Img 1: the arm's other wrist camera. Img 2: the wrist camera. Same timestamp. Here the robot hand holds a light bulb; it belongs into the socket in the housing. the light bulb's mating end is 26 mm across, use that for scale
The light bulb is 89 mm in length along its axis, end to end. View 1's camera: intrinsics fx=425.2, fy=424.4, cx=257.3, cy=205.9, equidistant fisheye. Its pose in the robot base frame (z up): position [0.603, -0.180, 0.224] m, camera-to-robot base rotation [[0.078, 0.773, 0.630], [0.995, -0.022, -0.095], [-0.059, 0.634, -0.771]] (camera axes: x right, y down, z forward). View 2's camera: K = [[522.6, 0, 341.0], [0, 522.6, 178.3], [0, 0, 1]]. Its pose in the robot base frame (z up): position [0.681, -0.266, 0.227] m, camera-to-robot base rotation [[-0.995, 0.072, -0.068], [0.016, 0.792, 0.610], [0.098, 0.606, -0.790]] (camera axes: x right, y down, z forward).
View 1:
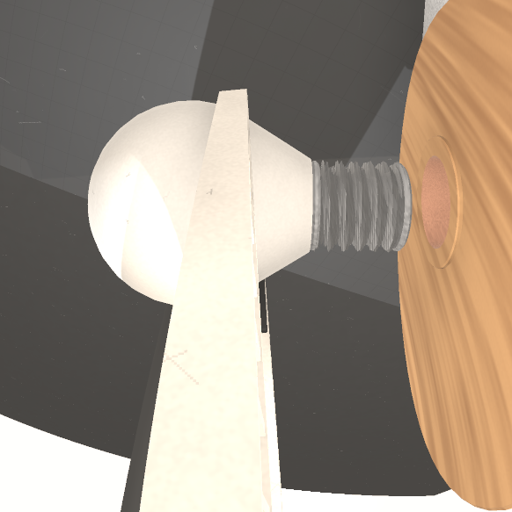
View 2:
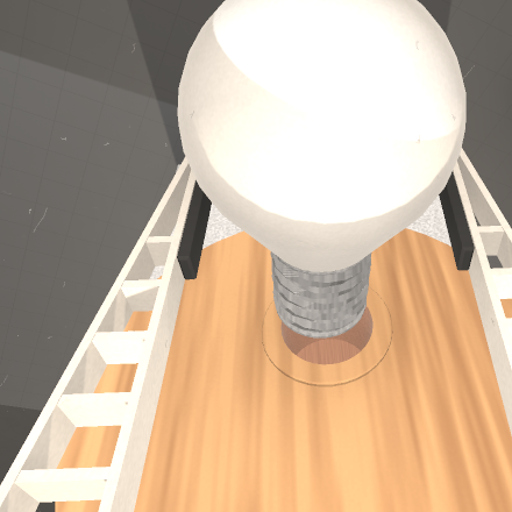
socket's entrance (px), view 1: [434, 202]
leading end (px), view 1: [400, 207]
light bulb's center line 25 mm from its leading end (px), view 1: [313, 205]
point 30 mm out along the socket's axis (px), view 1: [331, 204]
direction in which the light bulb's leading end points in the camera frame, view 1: [1.00, 0.02, -0.07]
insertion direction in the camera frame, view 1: [1.00, -0.02, -0.10]
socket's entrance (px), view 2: [327, 323]
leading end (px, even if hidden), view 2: [320, 301]
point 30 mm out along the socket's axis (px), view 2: [323, 250]
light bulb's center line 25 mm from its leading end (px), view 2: [321, 235]
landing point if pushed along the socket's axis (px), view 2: [322, 324]
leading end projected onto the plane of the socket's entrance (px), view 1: [433, 206]
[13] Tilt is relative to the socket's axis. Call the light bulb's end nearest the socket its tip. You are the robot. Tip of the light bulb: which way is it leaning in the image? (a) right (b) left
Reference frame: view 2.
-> b
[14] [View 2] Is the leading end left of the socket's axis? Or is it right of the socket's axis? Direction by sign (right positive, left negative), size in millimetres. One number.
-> -1.4
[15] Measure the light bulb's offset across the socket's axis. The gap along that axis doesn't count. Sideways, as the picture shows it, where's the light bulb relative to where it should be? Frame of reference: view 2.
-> Too far left
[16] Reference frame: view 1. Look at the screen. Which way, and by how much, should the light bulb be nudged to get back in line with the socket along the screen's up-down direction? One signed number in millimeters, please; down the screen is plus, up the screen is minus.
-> -1.1 mm
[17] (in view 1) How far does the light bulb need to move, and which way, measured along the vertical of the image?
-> 1.1 mm toward the top
